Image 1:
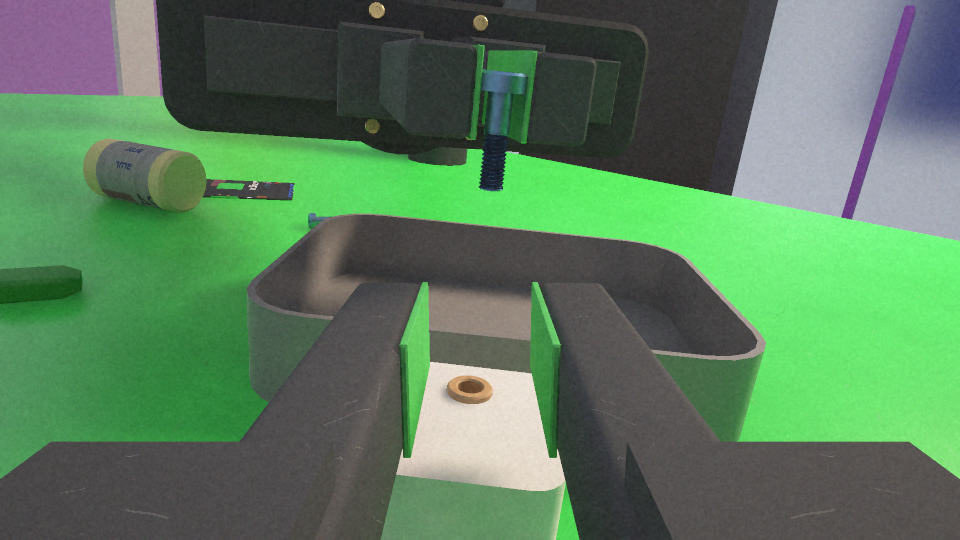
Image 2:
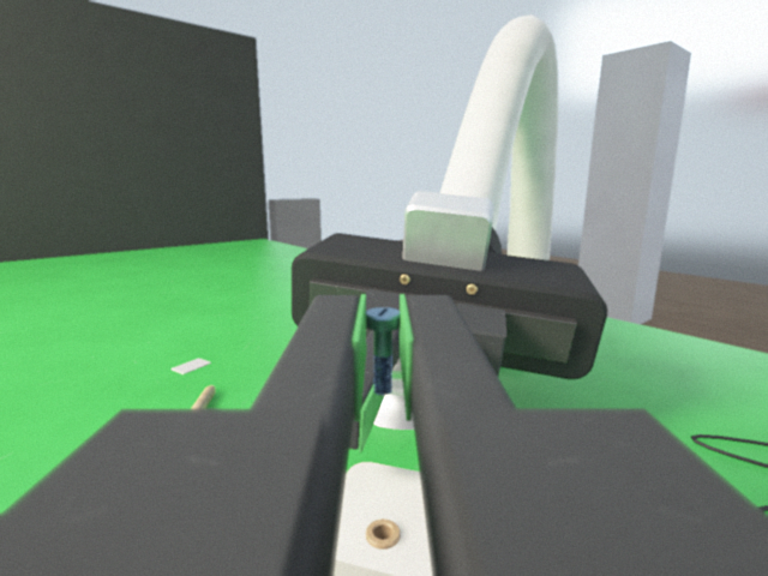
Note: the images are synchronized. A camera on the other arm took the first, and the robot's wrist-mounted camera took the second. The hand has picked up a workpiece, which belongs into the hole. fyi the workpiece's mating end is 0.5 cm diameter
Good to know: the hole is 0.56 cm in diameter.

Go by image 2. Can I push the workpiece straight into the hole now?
Yes. It's lined up and straight, so guide it straight in.

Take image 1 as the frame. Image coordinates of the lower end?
[490, 189]

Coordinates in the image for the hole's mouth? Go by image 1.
[470, 385]

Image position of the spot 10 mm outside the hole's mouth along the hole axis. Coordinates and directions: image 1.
[474, 345]

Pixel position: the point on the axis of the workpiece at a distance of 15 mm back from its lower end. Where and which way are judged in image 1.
[498, 110]

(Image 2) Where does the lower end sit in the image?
[382, 391]

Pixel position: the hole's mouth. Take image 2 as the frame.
[382, 530]

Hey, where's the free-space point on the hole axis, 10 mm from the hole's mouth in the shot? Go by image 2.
[382, 501]

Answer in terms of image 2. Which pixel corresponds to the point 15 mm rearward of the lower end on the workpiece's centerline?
[383, 338]

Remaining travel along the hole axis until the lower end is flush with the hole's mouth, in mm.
44 mm

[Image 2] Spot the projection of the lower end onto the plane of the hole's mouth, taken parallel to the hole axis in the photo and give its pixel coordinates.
[382, 530]

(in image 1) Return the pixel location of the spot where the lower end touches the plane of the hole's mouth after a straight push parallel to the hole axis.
[470, 385]
